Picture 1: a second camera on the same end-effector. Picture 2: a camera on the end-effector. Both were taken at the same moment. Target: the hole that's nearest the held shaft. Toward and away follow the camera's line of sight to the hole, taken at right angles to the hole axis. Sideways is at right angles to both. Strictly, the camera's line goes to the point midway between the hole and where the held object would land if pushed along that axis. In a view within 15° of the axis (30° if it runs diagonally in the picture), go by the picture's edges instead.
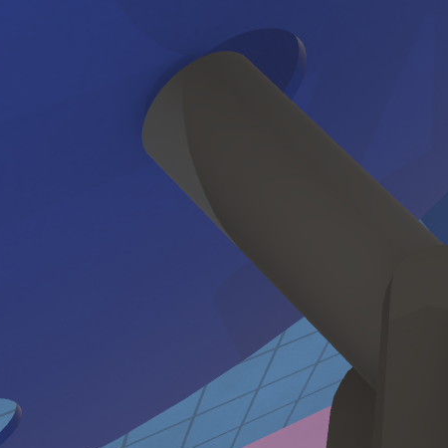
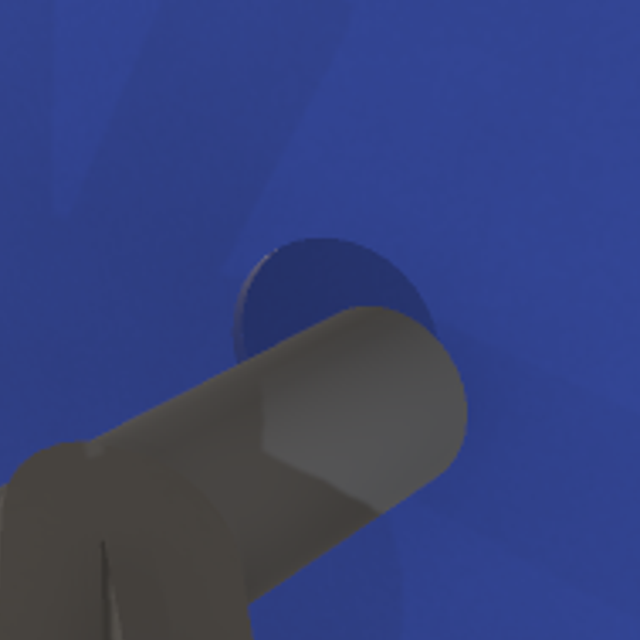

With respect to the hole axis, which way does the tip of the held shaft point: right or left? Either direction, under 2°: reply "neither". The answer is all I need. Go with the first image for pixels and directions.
left
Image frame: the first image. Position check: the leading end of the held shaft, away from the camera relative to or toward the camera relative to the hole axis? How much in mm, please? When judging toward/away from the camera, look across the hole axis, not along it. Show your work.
The first image: tip at (200, 108), hole at (238, 92)
The second image: tip at (381, 398), hole at (332, 349)
Let g be the gap along the axis, d the offset away from the first image's camera, and s the offset to the right in the first image
s ≈ -4.5 mm
In the first image it looks -1.1 mm out along the axis: 0.83 g + 0.56 d + 0.01 s = -1.1
In the second image it looks -0.8 mm out along the axis: 0.54 g - 0.48 d + 0.69 s = -0.8
Solving: g = 1.1 mm, d = -3.5 mm
Answer: toward, 3.5 mm
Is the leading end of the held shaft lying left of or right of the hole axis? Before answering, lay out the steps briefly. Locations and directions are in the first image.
Tip at (200, 108), hole at (238, 92)
Gap along the axis ≈ 1.2 mm
Pushed straight in, it lands at (194, 101)
Its miss has a component of 40.2 px left
Scale that way ≈ 8.94 px/mm
Offset = 40.2 / 8.94 = 4.5 mm
Answer: left
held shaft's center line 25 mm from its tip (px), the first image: (350, 258)
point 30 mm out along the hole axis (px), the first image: (388, 289)
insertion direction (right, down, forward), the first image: [-0.58, -0.75, 0.32]
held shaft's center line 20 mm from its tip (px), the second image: (228, 489)
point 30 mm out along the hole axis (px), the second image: (131, 497)
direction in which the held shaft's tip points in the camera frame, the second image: [0.68, -0.37, 0.63]
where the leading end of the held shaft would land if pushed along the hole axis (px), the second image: (387, 393)
